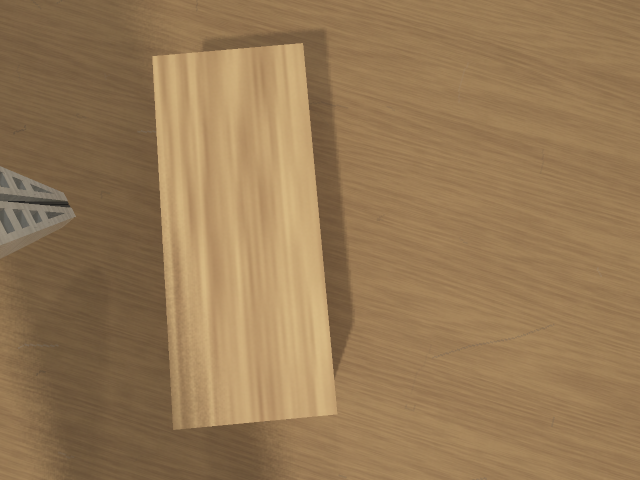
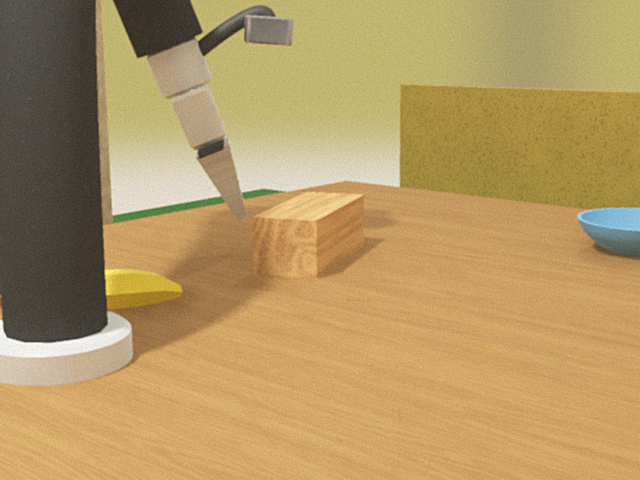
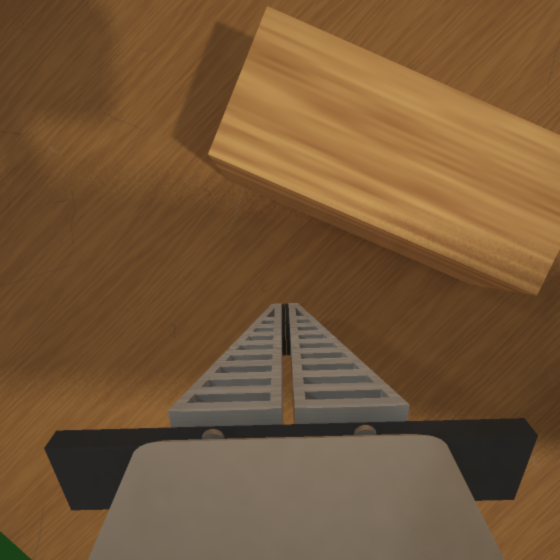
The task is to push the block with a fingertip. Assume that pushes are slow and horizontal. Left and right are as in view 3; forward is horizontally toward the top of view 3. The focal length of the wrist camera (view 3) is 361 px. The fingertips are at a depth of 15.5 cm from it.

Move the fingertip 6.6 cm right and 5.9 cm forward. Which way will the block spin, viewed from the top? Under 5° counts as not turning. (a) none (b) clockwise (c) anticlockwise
c
